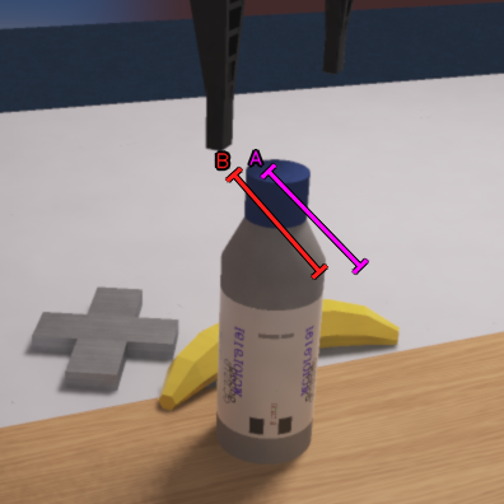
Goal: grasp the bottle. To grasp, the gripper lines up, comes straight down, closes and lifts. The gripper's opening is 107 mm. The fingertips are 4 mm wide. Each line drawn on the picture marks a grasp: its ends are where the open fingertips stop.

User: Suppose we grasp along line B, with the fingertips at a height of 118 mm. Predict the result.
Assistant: It's held firmly, and lifts cleanly.
